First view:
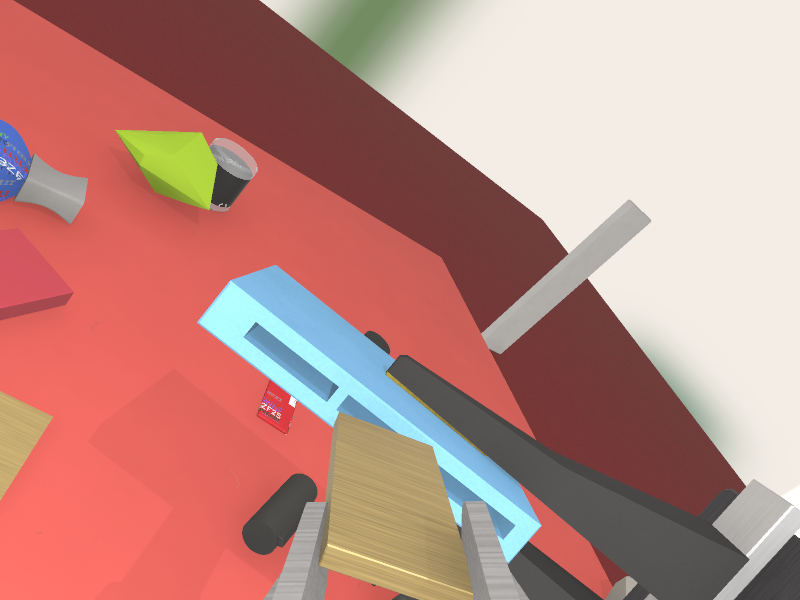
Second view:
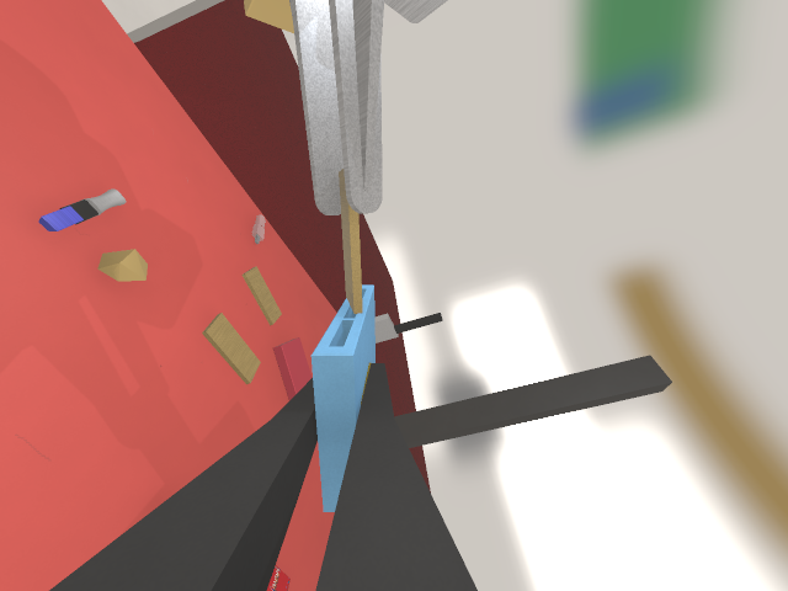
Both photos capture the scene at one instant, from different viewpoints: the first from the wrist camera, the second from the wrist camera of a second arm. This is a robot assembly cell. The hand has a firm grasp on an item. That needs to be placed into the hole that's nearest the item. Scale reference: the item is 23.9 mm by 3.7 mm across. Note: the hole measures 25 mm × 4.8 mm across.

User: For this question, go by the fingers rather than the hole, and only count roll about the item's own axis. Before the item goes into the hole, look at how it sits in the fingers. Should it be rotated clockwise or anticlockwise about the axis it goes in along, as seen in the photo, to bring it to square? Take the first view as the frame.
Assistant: It should be rotated anticlockwise.
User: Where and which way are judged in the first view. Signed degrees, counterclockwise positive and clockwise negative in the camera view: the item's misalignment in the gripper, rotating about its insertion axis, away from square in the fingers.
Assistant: -22.5°
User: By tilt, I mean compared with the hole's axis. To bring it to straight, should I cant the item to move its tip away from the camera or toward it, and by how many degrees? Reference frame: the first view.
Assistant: Tip away from the camera, 2.3°
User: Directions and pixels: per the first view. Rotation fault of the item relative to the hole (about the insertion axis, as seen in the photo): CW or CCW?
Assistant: CCW
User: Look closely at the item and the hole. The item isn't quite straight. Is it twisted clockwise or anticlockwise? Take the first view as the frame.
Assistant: anticlockwise
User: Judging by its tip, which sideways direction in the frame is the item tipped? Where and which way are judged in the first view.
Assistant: Left
